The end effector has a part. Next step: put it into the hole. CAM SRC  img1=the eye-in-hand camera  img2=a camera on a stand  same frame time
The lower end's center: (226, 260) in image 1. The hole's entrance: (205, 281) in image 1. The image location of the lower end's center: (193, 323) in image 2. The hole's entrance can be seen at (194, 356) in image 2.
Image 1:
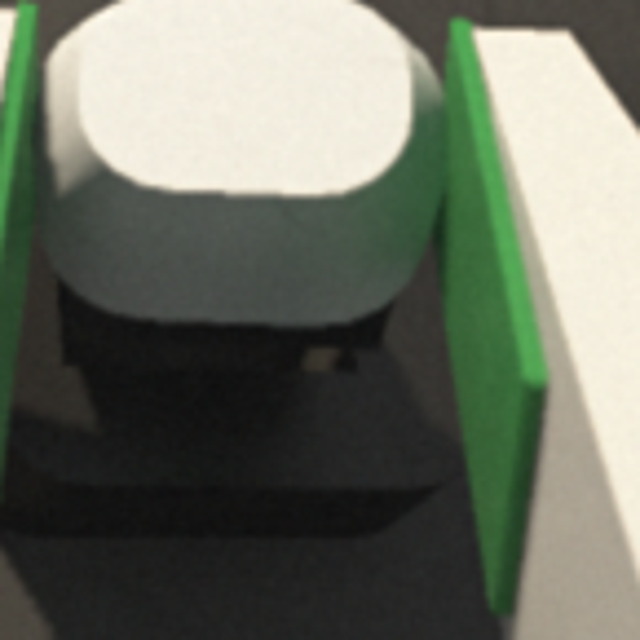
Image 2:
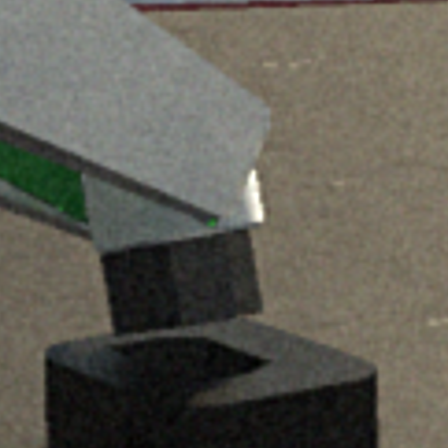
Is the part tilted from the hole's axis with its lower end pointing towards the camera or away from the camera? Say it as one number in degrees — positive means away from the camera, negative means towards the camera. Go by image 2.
-13

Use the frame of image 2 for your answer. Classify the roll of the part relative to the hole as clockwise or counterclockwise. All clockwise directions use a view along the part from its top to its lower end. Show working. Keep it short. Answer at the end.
Across its lower end, its midline runs from (147, 332) to (238, 315)
Matched to the hole, that would run from (150, 331) to (235, 316)
So it's rolled about 7° clockwise
Answer: clockwise

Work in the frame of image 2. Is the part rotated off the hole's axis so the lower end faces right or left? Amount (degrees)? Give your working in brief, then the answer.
Lower end at (193, 323)
10 mm back along its center line: (180, 247)
If it were straight, that would be at (191, 248)
The difference has a component of 11.9 px left
At about 7.73 px/mm, that's 11.9 / 7.73 = 1.5 mm
Its top leans asin(1.5 / 10) = 9° that way, so its lower end points right
Answer: right, 9 degrees
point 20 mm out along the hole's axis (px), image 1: (295, 167)
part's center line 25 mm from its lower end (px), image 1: (242, 110)
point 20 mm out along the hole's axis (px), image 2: (191, 205)
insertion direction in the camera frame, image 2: [0.02, 0.99, 0.13]
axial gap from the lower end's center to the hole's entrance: 4.4 mm
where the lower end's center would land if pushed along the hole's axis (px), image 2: (193, 357)
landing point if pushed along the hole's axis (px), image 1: (207, 283)

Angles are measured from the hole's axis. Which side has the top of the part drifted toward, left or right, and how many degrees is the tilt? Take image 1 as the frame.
Left, 16°

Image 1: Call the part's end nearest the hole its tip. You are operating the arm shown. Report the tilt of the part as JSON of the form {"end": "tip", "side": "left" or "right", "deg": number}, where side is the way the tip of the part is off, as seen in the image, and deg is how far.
{"end": "tip", "side": "right", "deg": 16}
